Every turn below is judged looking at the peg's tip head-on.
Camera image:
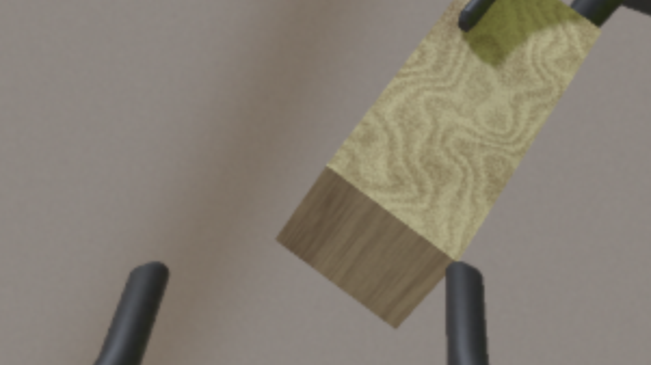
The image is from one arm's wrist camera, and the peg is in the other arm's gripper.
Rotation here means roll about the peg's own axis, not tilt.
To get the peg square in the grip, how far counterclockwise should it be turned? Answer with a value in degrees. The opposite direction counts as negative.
26.4

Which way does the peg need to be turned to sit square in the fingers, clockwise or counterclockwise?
counterclockwise
